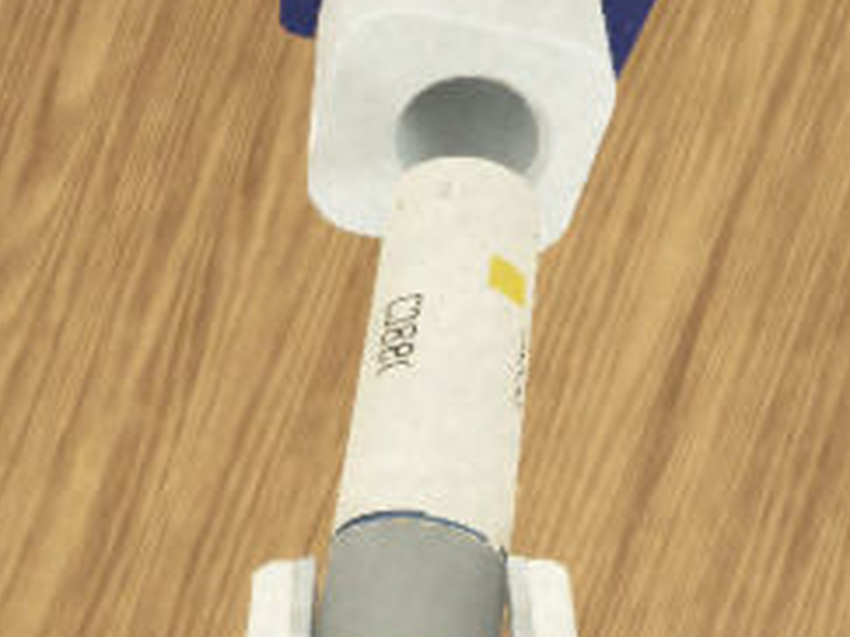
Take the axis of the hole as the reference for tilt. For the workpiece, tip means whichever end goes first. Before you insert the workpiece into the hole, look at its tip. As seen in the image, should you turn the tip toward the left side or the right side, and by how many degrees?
The left side, 7.8 degrees

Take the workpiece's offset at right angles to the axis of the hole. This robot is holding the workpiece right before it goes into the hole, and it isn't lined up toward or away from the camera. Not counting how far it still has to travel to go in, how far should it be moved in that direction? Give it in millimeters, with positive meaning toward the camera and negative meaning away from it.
-1.8 mm

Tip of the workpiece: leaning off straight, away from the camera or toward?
Toward

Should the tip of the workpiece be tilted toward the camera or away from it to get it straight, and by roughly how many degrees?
Away from the camera, 9.1°
